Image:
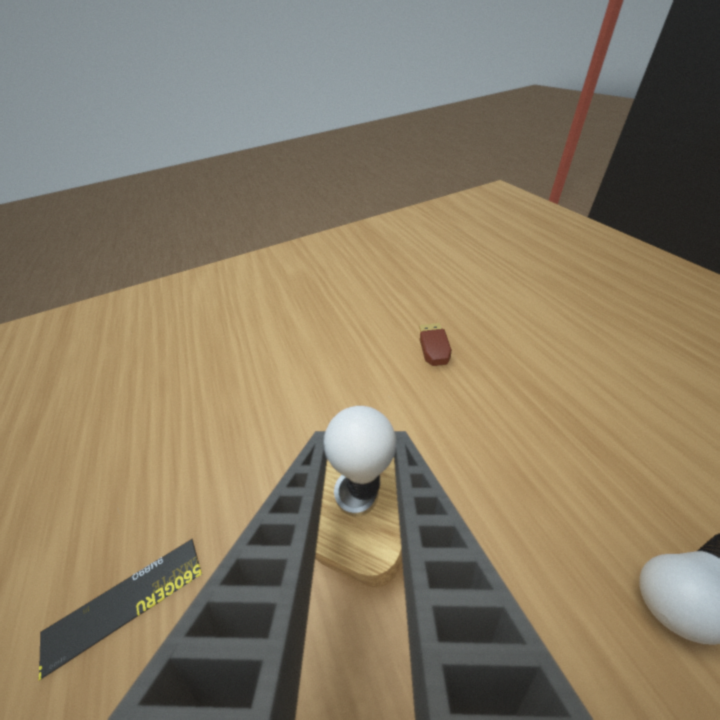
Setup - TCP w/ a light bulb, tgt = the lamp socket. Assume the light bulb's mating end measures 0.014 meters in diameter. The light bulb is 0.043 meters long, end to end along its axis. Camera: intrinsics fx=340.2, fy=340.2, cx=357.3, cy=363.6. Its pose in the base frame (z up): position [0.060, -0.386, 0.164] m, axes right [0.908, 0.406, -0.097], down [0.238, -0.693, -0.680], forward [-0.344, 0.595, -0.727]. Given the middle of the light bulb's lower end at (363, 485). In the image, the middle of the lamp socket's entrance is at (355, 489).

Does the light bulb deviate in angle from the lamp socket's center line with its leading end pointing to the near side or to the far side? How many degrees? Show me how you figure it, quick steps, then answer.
If it were straight, the light bulb would be seen about 24° from end-on
It's seen about 29° from end-on
Its upper end leans 29 - 24 = 5° to the far side, so its leading end points to the near side
So: 5 degrees to the near side
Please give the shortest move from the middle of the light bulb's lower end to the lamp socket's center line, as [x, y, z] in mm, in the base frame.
[-2.5, -2.8, 0.0]
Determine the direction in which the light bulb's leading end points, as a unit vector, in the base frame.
[0.00, -0.10, -0.99]
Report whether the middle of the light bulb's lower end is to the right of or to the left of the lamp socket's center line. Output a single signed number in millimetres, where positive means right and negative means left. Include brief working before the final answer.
Leading end at (363, 485), lamp socket at (355, 489)
Gap along the axis ≈ 0.8 mm
Pushed straight in, it lands at (364, 486)
Its miss has a component of 8.8 px right
Scale that way ≈ 2.41 px/mm
Offset = 8.8 / 2.41 = 3.7 mm
So: 3.7
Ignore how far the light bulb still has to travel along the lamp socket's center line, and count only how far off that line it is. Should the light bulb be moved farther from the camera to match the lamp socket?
No
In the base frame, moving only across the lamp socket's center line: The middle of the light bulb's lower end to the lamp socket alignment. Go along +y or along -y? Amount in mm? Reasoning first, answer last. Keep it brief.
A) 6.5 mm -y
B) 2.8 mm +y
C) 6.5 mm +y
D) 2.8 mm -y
Move right ≈ -3.6 mm, along [0.81, 0.59, 0.00]
Move to the far side ≈ -0.8 mm, along [-0.59, 0.81, 0.00]
y: -3.6 × 0.59 + -0.8 × 0.81 = -2.8 mm
So: D
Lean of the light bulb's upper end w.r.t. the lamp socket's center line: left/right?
right
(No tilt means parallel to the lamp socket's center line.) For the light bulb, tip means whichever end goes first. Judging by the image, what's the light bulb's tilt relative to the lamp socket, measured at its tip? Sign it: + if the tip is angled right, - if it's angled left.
-3°
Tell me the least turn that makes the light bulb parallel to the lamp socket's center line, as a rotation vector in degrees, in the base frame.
[6, 0, 0]
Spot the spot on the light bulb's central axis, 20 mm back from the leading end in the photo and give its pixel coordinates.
(361, 457)
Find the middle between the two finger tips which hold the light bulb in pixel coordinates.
(360, 441)
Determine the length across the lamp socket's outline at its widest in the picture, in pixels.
36
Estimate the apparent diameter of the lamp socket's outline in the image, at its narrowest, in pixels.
34
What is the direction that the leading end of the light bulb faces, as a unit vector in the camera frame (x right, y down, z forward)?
[0.06, 0.75, 0.66]
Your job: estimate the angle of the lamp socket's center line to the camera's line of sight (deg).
24
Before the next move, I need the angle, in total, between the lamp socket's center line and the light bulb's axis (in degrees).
6
